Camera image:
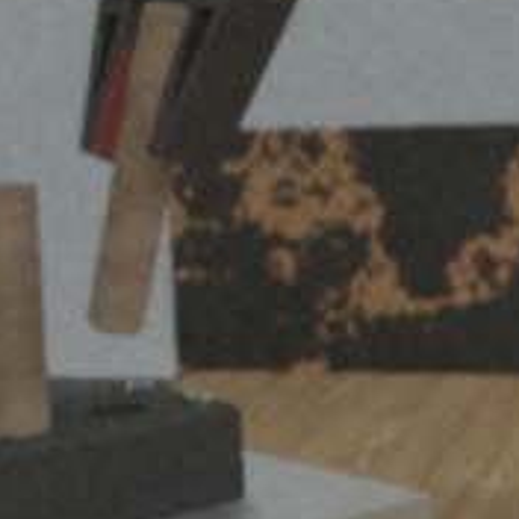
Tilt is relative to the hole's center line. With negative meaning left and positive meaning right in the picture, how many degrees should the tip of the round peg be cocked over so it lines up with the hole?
13°
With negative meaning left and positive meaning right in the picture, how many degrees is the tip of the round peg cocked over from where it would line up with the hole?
-13°
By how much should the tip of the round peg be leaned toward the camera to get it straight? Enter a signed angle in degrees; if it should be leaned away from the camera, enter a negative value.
11°
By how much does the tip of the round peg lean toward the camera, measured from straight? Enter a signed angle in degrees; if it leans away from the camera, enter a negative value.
-11°
